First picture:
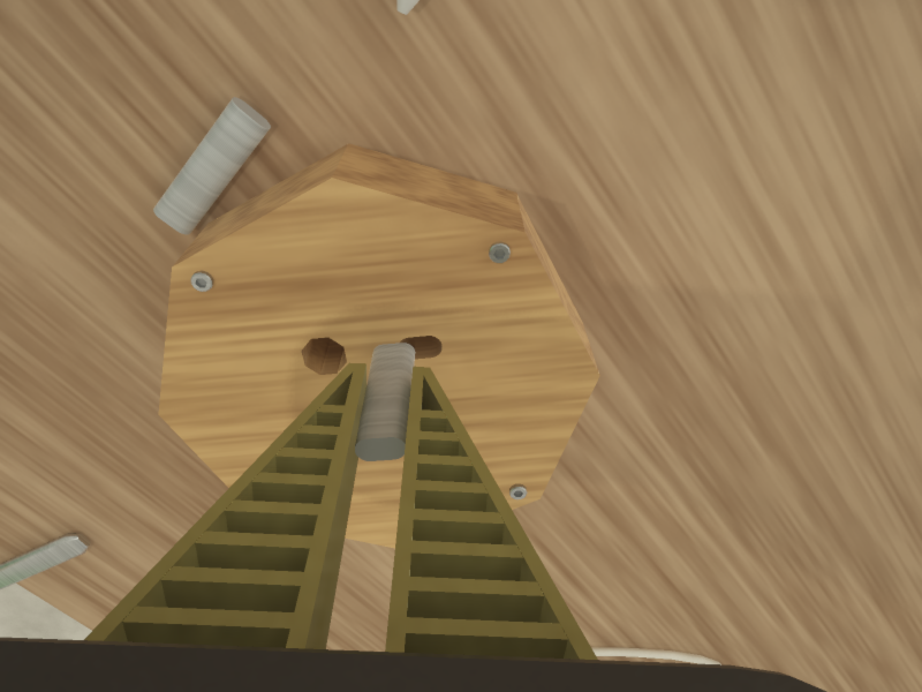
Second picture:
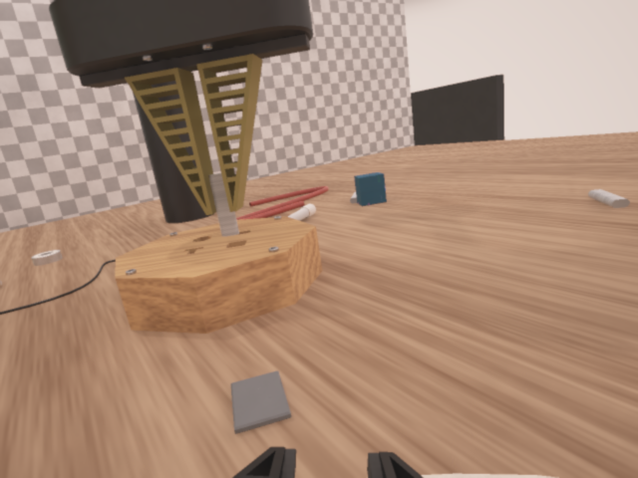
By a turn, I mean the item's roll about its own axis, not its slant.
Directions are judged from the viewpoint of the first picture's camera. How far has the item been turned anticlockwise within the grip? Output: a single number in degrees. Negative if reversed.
9

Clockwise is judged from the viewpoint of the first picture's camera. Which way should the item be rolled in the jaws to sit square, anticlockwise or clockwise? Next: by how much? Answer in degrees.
clockwise, 9 degrees

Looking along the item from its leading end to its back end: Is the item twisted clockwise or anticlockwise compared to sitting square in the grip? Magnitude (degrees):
clockwise, 9 degrees

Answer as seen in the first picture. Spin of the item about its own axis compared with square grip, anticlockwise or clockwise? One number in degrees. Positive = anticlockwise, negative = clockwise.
9
